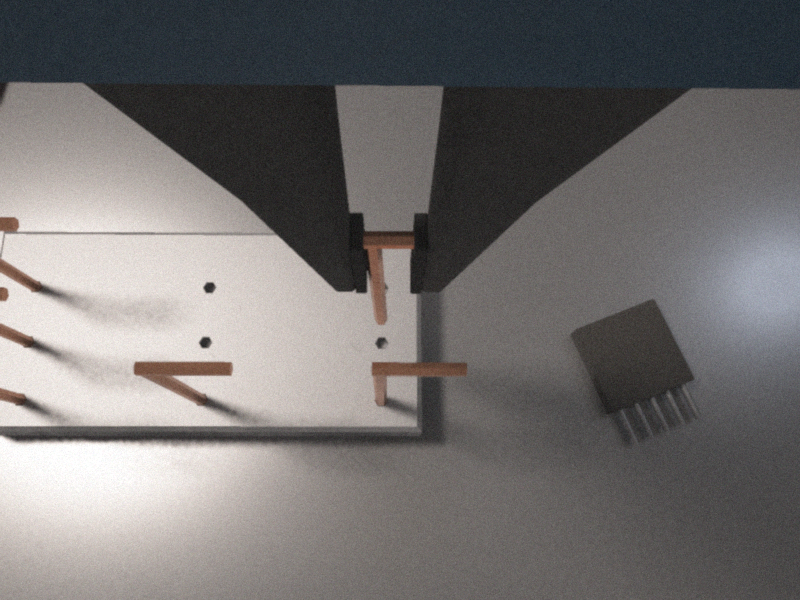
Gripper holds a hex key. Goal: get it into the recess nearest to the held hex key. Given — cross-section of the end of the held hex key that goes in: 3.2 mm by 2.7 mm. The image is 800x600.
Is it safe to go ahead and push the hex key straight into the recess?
Yes. It's lined up and straight, so push it straight in.
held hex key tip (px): x=381, y=319
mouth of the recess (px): x=381, y=343
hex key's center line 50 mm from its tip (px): x=372, y=244
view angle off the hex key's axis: 16°
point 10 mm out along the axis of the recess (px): x=381, y=335
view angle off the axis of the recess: 12°
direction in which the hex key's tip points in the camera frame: [0.00, 0.29, 0.96]
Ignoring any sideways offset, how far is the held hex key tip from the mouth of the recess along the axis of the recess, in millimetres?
Can't tell exactly when looking along the axis: roughly 23 to 45 mm. A side view would help.
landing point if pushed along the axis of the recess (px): x=381, y=343
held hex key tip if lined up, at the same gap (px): x=380, y=319
